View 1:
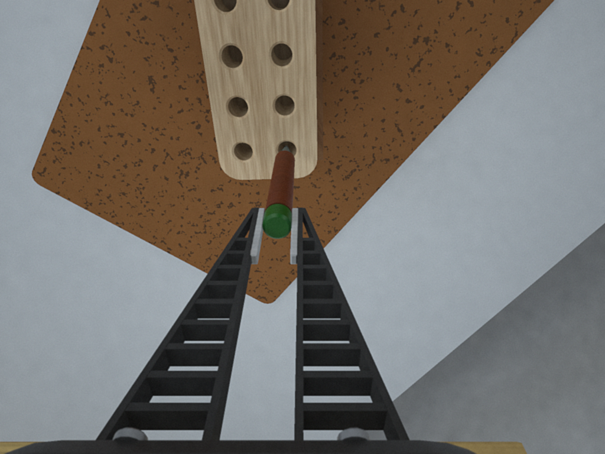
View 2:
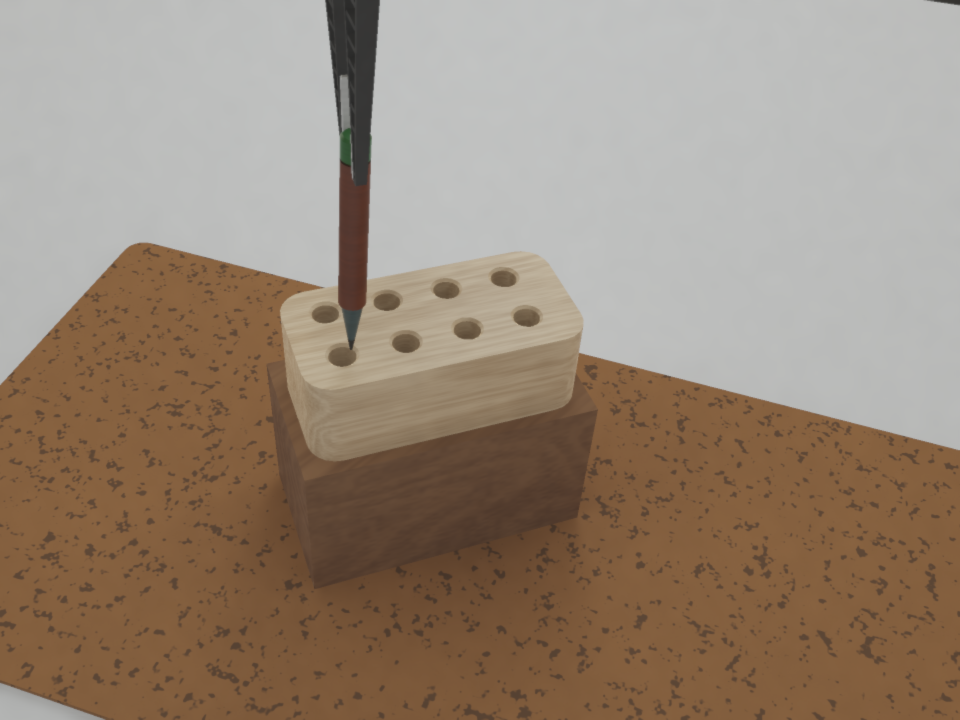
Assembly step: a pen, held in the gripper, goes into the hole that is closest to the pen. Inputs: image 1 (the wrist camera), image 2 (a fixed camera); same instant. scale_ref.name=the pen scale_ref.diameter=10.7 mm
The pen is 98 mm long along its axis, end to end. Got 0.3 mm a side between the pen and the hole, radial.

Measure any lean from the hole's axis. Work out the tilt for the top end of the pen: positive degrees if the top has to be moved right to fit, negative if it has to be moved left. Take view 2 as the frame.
-3°
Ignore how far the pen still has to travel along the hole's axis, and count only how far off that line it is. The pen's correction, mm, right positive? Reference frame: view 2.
-4 mm
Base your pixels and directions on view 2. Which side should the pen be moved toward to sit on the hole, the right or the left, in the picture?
left
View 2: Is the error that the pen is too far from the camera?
Yes
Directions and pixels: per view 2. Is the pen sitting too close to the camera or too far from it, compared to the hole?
Too far
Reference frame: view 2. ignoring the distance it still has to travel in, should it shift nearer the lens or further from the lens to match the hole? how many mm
nearer the lens, 1 mm
